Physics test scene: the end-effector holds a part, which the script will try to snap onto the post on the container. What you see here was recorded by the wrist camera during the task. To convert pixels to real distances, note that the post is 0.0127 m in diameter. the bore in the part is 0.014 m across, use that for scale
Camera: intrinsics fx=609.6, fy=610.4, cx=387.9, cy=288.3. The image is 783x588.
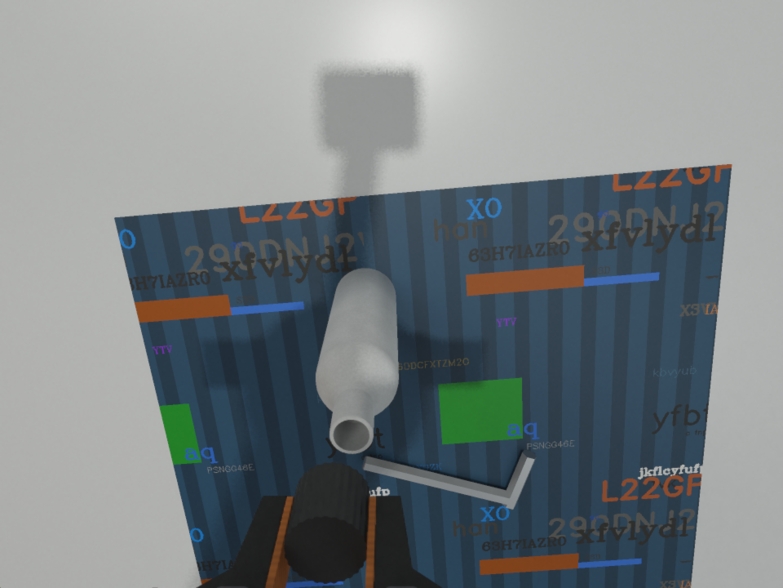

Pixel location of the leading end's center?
(333, 493)
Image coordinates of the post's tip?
(351, 435)
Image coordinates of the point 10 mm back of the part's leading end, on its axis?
(329, 521)
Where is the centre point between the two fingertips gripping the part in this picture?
(332, 515)
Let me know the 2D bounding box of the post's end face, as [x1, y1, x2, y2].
[329, 416, 373, 454]
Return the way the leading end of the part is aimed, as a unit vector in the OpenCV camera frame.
[0.00, -0.33, 0.94]
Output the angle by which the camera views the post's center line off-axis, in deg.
33
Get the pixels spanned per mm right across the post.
3.5
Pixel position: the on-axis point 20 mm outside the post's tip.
(346, 478)
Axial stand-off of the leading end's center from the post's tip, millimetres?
25 mm
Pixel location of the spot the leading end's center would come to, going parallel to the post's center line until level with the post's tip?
(340, 436)
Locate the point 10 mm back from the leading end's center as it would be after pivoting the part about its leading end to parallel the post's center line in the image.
(329, 521)
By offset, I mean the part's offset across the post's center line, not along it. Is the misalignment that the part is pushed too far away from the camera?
Yes
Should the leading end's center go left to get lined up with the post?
no
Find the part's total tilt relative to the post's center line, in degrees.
0
